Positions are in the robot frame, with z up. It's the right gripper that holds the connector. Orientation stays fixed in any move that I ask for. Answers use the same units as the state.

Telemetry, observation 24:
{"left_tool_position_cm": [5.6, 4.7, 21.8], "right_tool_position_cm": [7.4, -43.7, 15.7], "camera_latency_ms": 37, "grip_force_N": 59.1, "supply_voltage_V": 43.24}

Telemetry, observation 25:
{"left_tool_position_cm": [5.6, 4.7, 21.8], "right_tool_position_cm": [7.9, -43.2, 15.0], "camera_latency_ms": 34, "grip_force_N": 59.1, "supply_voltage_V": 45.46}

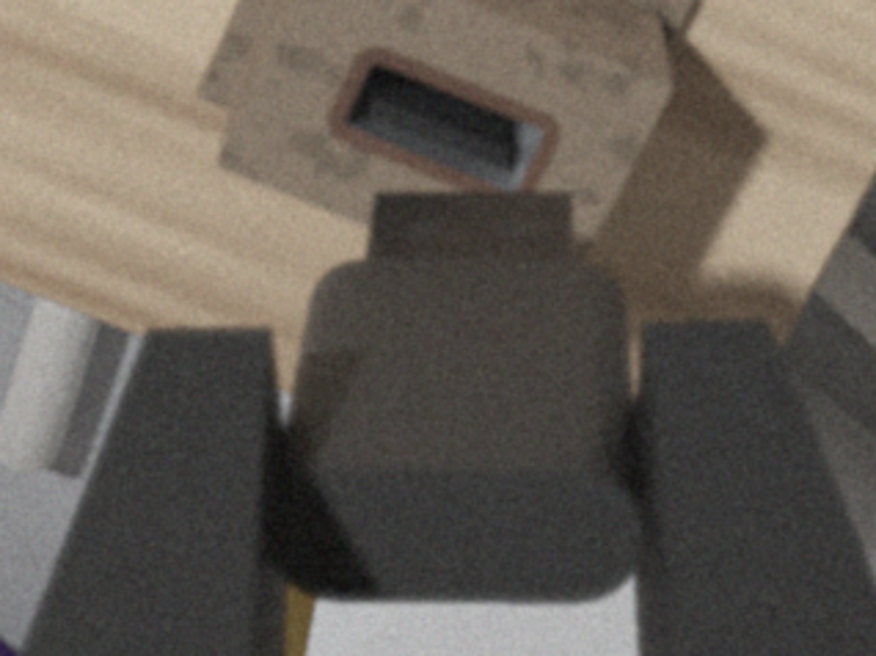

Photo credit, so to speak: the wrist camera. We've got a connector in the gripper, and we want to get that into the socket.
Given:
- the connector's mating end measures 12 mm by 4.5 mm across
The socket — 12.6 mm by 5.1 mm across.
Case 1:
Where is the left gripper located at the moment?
[5.6, 4.7, 21.8]

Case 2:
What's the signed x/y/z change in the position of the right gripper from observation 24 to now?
[0.5, 0.5, -0.7]
